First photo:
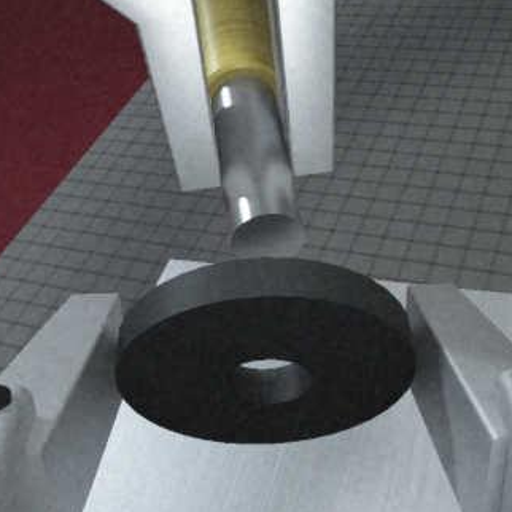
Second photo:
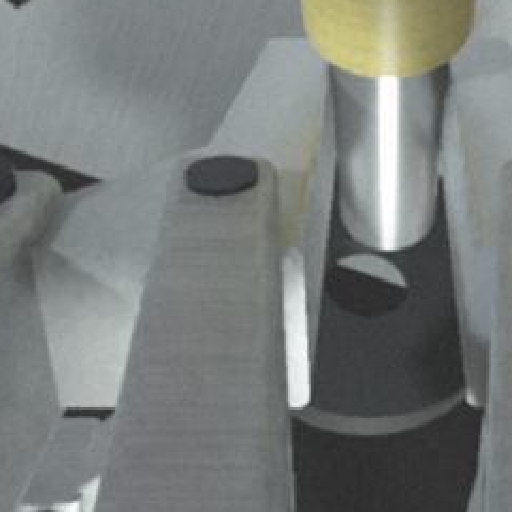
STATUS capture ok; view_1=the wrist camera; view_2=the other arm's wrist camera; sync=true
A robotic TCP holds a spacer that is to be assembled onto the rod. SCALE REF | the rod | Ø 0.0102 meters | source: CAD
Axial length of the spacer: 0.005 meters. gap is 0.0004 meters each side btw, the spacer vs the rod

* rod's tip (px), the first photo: (267, 240)
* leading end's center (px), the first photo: (265, 346)
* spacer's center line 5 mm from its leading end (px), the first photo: (267, 382)
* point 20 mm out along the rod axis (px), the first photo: (289, 363)
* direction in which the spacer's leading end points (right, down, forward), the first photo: [-0.05, -0.85, 0.52]
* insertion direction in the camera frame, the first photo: [-0.14, -0.82, 0.55]
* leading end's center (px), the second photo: (367, 275)
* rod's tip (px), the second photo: (388, 208)
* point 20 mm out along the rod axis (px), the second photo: (388, 295)
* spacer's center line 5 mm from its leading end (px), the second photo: (364, 293)
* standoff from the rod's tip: 17 mm
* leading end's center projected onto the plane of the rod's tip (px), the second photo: (364, 201)
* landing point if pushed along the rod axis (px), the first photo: (250, 247)
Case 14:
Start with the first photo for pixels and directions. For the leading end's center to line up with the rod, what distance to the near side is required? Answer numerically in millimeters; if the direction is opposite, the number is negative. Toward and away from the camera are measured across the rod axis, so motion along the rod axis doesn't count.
1
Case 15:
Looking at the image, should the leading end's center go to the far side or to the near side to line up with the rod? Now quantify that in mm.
1 mm to the near side
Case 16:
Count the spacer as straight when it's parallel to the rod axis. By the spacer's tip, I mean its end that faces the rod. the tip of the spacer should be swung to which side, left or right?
left
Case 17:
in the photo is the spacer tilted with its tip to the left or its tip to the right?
right
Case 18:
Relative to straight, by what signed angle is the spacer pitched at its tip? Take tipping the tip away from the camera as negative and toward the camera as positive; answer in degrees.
+2°
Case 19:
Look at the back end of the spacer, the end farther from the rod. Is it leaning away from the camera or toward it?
Away
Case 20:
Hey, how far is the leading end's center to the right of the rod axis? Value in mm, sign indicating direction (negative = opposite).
-3
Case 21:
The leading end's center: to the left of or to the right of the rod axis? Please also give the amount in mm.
3 mm left
